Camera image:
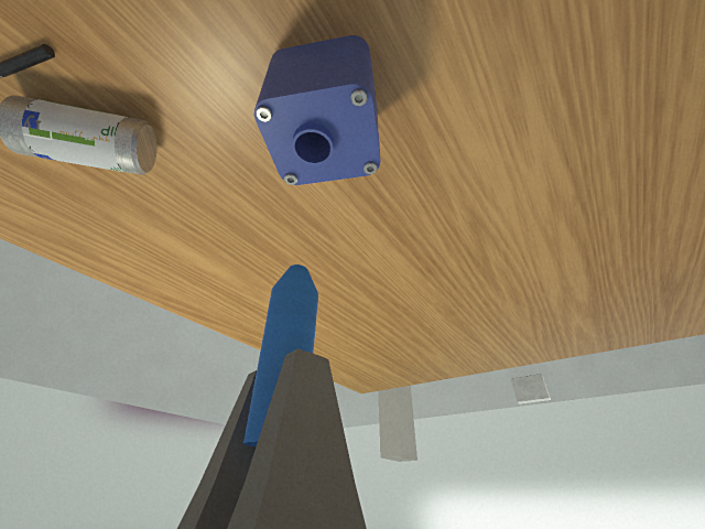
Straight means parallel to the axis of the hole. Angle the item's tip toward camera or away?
away
